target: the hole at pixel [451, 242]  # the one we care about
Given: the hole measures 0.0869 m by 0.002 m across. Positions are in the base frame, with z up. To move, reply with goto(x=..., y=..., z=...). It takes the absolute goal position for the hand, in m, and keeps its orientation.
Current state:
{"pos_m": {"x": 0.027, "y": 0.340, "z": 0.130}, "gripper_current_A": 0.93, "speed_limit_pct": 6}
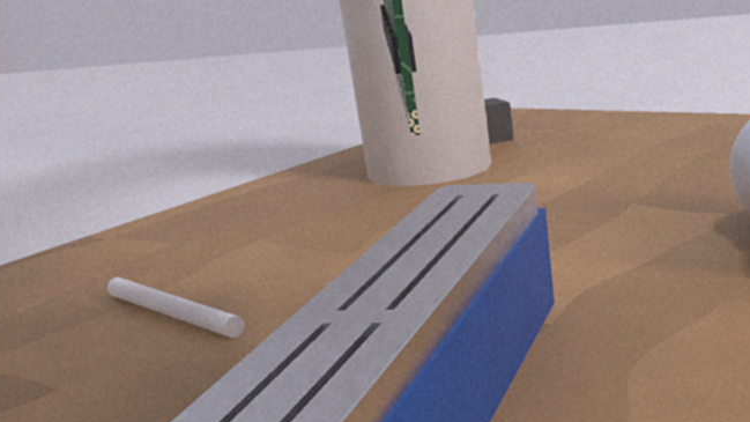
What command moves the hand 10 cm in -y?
goto(x=0.027, y=0.240, z=0.130)
